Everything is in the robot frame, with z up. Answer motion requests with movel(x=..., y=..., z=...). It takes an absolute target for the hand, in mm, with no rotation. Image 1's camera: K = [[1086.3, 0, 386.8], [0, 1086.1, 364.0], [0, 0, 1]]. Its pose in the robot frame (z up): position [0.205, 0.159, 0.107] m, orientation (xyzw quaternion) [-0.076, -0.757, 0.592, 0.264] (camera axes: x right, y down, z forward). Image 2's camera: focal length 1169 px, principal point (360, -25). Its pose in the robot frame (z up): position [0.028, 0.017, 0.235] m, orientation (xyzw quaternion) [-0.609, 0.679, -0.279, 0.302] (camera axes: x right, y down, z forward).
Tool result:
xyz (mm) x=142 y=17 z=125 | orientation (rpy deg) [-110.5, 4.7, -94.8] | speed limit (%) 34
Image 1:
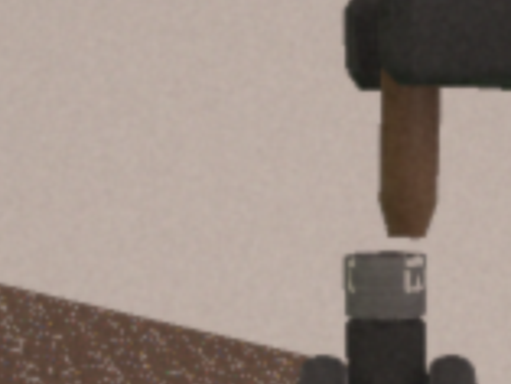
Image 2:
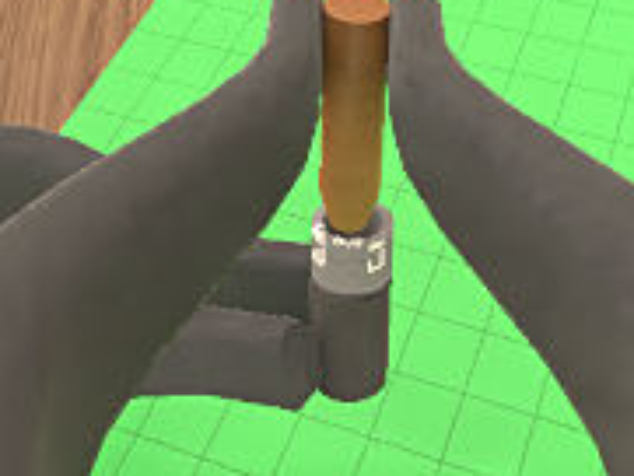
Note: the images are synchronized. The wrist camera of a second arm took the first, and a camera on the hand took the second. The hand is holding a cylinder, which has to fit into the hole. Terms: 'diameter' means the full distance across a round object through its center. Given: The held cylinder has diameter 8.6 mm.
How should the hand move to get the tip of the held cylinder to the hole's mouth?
movel(x=144, y=17, z=122)

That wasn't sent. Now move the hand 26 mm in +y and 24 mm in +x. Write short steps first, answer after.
Now at x=142 y=17 z=125
Move by x=24 y=26 z=0
x: 142 + 24 = 166
y: 17 + 26 = 43
z: 125 + 0 = 125
Answer: movel(x=166, y=43, z=125)
